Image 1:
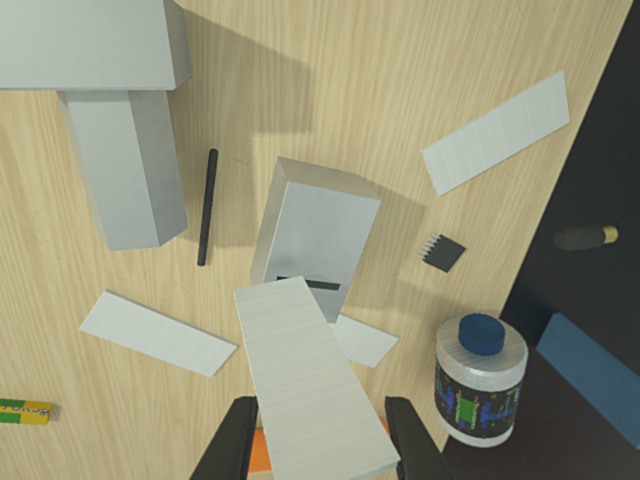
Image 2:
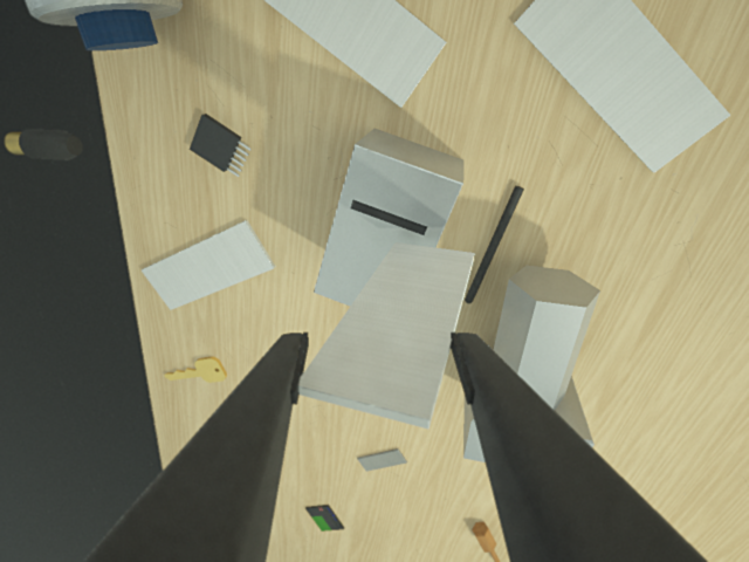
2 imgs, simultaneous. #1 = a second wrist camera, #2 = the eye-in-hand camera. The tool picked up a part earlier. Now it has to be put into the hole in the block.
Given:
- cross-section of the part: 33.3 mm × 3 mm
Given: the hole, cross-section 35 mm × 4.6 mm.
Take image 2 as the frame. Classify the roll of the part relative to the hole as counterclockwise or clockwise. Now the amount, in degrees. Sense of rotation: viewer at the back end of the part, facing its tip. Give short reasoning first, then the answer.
Across its tip, its midline runs from x=395, y=245 to x=474, y=256
Matched to the hole, that would run from x=397, y=235 to x=470, y=266
So it's rolled about 17° counterclockwise
So: Counterclockwise, 17°
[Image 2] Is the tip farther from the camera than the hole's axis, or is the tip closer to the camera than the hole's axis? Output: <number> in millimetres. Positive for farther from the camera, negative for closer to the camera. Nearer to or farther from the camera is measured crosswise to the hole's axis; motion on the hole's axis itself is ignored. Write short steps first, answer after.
Image 2: tip at x=433, y=250, hole at x=388, y=217
Image 1: tip at x=268, y=284, hole at x=308, y=283
Let g be the gap along the axis, d the offset away from image 2's camera, and s the offset to the right in image 2
s ≈ 22.7 mm
In image 2 it looks 4.4 mm out along the axis: 0.38 g + 0.91 d - 0.15 s = 4.4
In image 1 it looks -5.5 mm out along the axis: 0.6 g - 0.72 d - 0.35 s = -5.5
Solving: g = 9.6 mm, d = 4.6 mm
So: 4.6
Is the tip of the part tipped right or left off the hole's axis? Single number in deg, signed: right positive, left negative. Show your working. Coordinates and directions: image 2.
Tip at x=433, y=250
50 mm back along its center line: x=403, y=312
If it were straight, that would be at x=423, y=315
The difference has a component of 19.0 px left
At about 3.17 px/mm, that's 19.0 / 3.17 = 6.0 mm
Its back end leans asin(6.0 / 50) = 7° that way, so its tip points right
So: 7
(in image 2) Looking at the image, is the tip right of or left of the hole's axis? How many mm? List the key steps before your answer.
Tip at x=433, y=250, hole at x=388, y=217
Gap along the axis ≈ 9.6 mm
Pushed straight in, it lands at x=435, y=241
Its miss has a component of 51.7 px right
Scale that way ≈ 2.28 px/mm
Offset = 51.7 / 2.28 = 22.7 mm
So: Right, 22.7 mm
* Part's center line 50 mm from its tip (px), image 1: x=298, y=362
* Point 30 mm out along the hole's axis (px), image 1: x=321, y=322
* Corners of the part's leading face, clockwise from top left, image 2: x=395, y=242, x=474, y=252, x=473, y=259, x=395, y=248
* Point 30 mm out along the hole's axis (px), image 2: x=375, y=244
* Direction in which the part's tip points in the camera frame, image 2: [0.33, -0.43, 0.84]
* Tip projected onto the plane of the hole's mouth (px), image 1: x=267, y=273
